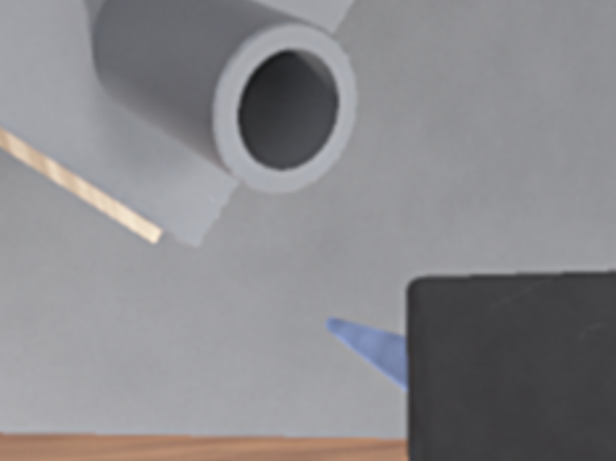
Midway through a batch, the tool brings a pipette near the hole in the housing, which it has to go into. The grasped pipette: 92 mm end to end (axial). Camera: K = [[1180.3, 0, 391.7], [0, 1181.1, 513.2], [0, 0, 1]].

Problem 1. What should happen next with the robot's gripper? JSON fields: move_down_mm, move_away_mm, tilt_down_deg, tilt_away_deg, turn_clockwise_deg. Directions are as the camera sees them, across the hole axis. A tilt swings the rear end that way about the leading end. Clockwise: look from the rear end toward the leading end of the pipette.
{"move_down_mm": -17.1, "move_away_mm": 1.0, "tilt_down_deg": 5, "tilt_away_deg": 4, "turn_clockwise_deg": 0}
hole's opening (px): (289, 111)
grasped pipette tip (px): (331, 324)
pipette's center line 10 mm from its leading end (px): (388, 352)
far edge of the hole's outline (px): (329, 138)
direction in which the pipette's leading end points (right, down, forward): [-0.58, -0.39, 0.72]
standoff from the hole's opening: 25.1 mm
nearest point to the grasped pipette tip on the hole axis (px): (422, 177)
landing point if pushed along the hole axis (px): (211, 241)
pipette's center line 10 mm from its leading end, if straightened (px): (388, 363)
